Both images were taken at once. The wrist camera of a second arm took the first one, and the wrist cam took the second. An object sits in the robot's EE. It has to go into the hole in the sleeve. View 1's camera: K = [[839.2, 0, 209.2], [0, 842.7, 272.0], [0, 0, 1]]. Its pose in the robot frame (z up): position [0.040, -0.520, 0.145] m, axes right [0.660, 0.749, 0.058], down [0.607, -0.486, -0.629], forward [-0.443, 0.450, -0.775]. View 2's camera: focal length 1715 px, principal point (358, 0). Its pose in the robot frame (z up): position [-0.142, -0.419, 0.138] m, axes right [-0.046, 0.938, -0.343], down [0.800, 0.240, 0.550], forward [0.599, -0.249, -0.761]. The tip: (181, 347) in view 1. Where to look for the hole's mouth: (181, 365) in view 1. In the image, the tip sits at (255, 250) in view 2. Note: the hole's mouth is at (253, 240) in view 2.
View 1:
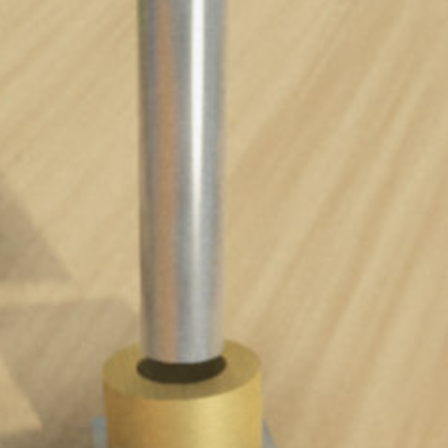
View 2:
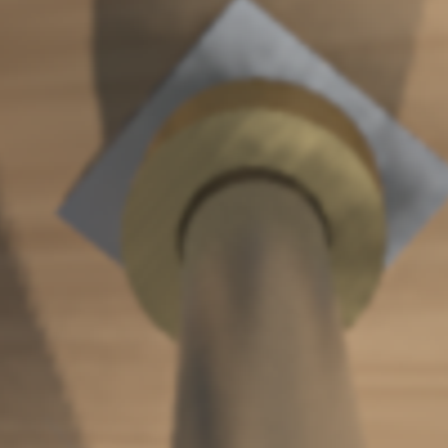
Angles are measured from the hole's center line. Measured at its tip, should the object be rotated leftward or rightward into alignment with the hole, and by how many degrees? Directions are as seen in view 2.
Rightward, 3.5°
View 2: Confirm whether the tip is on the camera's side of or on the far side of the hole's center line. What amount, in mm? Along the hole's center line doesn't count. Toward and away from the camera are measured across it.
0.0 mm
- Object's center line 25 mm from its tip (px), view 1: (182, 202)
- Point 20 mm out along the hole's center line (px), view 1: (176, 253)
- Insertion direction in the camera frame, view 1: [0.03, 0.95, 0.30]
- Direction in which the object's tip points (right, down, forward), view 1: [-0.01, 0.96, 0.26]
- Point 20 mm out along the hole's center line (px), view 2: (244, 306)
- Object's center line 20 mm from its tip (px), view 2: (259, 319)
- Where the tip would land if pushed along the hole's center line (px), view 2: (256, 241)
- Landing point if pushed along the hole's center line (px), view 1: (182, 364)
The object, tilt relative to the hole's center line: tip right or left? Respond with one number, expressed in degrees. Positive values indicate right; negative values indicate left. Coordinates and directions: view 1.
-2.6
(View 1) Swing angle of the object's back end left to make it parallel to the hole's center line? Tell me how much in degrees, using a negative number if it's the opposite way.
2.6
